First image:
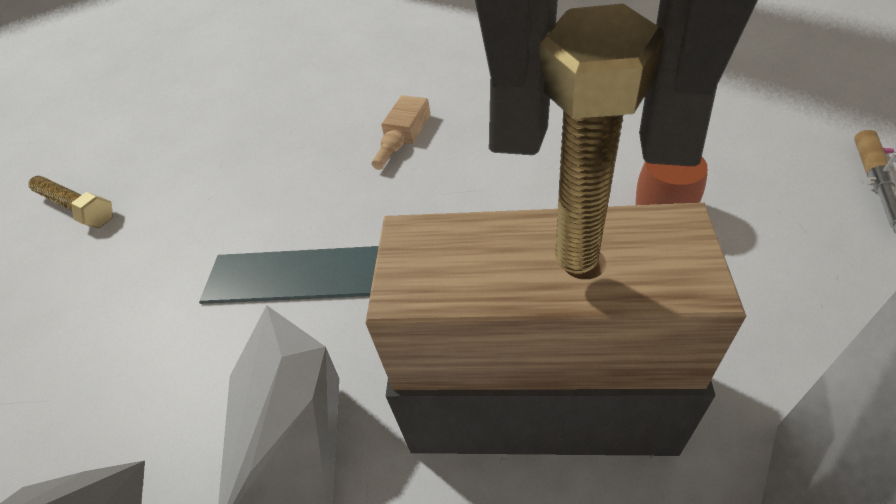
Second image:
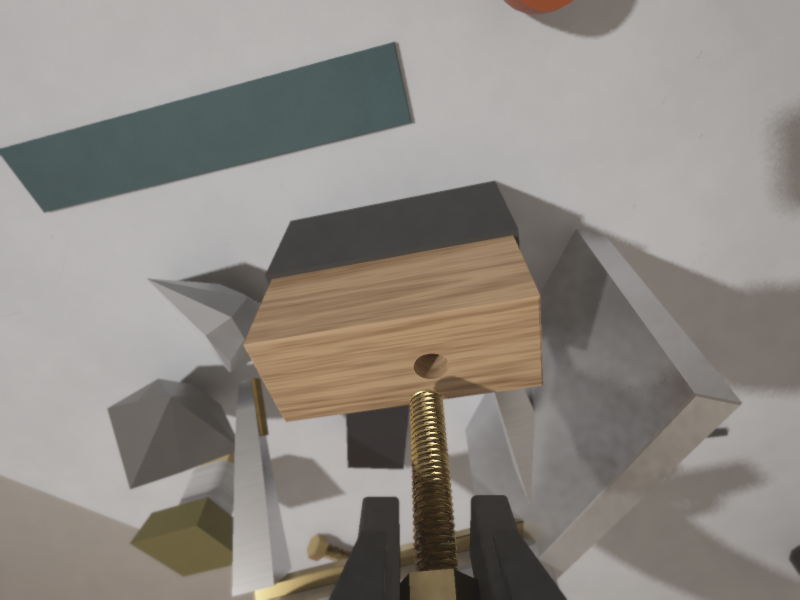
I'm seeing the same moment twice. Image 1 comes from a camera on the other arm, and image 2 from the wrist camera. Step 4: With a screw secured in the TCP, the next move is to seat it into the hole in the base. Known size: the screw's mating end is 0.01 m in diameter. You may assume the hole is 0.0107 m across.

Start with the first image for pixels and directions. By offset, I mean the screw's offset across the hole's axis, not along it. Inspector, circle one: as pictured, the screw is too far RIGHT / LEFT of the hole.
Left
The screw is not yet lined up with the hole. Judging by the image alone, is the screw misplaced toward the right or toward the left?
Toward the left
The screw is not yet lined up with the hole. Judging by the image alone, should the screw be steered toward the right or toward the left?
Toward the right
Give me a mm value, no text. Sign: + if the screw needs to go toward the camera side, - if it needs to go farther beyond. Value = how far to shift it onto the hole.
-5.3
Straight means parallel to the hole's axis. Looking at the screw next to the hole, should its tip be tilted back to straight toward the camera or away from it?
Its tip should be tilted back toward the camera.
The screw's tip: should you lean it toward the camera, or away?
toward
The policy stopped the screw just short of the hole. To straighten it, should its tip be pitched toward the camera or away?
Its tip should be pitched toward the camera.
